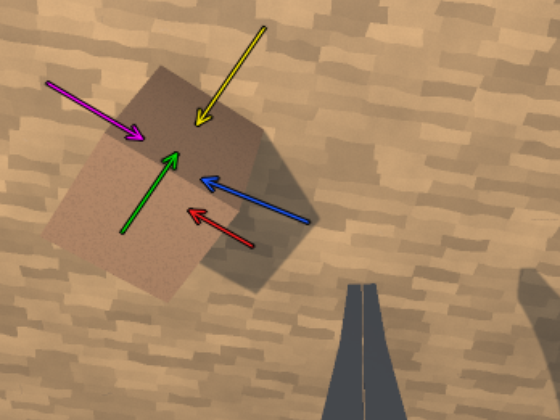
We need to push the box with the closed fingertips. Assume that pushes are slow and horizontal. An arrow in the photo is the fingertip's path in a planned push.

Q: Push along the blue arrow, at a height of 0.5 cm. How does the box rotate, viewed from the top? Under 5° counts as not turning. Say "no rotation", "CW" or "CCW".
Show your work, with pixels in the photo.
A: The push goes from (308, 222) to (203, 179).
In the photo, it goes mostly left.
The center of mass is at (164, 177). Projected to the push's height, it's at (182, 144).
The push's line passes below the center of mass.
Pushing left, below the center of mass, turns it clockwise.
Answer: CW
